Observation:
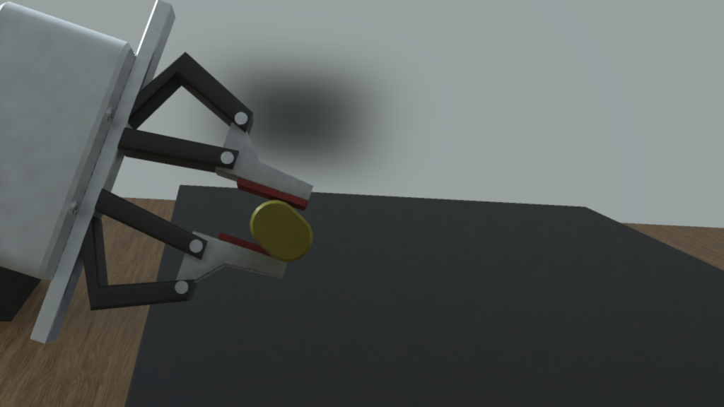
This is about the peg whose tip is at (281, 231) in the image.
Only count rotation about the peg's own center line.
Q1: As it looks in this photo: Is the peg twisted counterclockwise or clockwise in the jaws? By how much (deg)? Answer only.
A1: clockwise, 24.4°
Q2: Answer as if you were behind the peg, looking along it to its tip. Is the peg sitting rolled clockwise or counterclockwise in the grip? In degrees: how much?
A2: counterclockwise, 24.4°
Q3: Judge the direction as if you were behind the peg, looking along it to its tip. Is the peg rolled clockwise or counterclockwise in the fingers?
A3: counterclockwise
